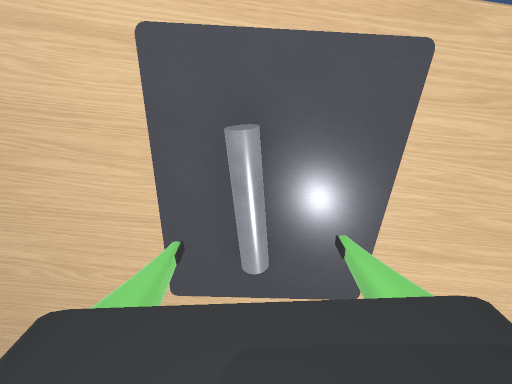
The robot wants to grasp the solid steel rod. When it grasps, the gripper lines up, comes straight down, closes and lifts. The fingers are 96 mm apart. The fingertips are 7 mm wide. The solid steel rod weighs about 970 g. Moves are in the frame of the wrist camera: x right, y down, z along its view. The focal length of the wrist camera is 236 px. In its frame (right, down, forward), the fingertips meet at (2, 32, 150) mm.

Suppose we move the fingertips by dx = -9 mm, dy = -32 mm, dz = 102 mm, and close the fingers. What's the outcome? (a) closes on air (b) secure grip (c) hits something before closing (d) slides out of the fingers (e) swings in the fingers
b
